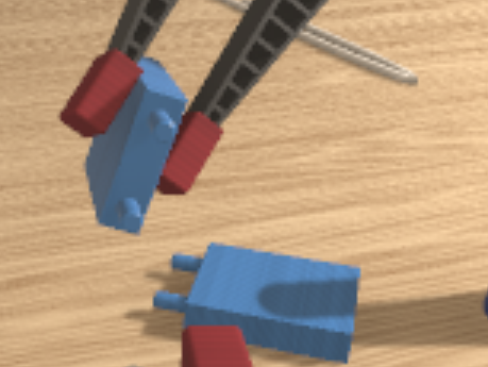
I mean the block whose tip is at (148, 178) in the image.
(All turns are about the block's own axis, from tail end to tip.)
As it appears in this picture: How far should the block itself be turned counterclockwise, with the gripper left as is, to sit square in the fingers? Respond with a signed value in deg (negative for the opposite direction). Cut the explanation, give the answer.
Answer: -19

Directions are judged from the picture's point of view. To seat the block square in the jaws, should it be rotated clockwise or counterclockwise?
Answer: clockwise

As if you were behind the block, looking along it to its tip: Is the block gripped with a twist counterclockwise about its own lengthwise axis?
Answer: no

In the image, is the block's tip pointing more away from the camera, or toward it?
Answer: toward

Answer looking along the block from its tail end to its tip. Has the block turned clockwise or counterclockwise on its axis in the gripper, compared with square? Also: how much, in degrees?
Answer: 19 deg clockwise
